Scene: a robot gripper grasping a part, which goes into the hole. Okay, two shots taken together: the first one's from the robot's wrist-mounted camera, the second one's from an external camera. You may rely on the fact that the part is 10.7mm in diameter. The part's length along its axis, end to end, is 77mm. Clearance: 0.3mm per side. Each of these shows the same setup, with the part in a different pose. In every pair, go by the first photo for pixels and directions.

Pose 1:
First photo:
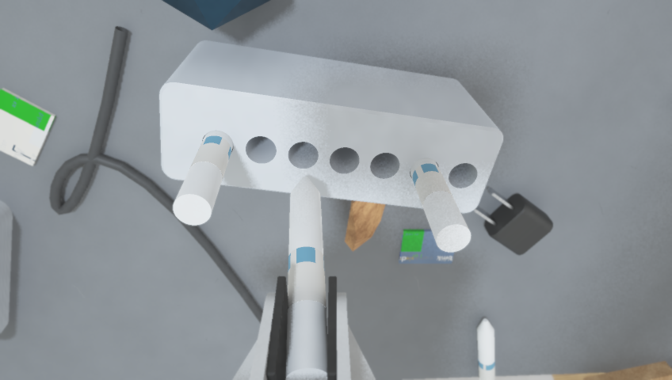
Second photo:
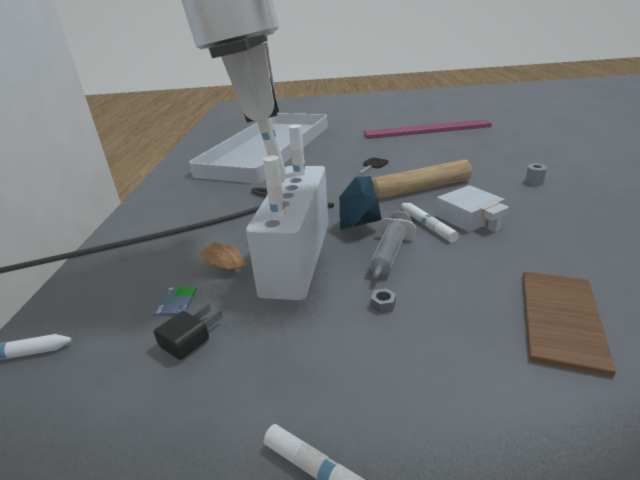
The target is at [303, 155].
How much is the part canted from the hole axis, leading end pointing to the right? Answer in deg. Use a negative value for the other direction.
-1

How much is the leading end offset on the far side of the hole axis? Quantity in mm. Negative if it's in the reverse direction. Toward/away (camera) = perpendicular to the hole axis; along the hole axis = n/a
7.0
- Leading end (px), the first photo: [305, 179]
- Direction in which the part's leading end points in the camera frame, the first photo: [-0.06, -0.65, 0.76]

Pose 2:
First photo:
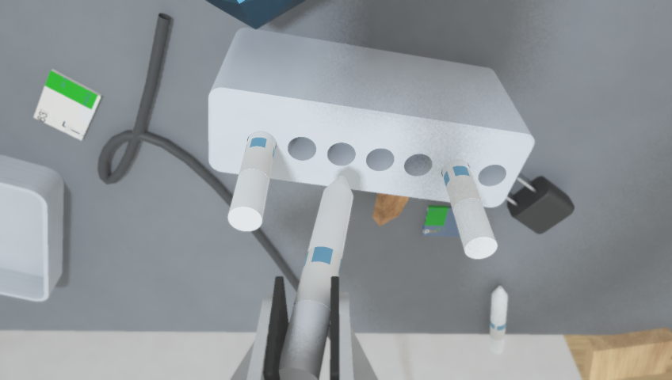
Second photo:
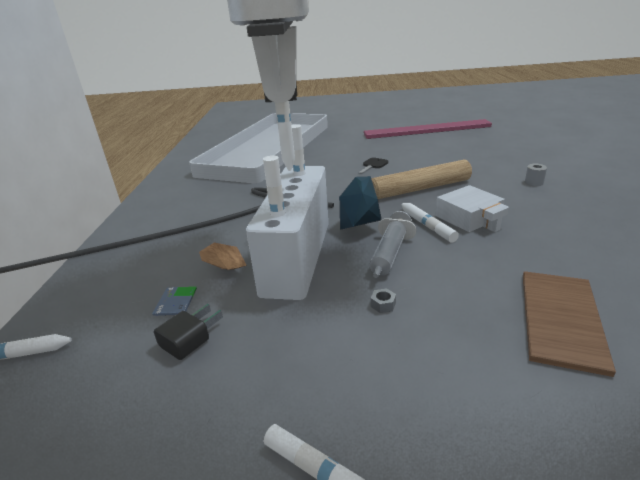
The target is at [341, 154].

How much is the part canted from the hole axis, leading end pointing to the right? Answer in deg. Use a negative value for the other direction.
9

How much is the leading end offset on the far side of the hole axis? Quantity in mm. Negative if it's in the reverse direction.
0.0
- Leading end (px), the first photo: [341, 178]
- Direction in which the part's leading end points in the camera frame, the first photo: [0.15, -0.65, 0.74]
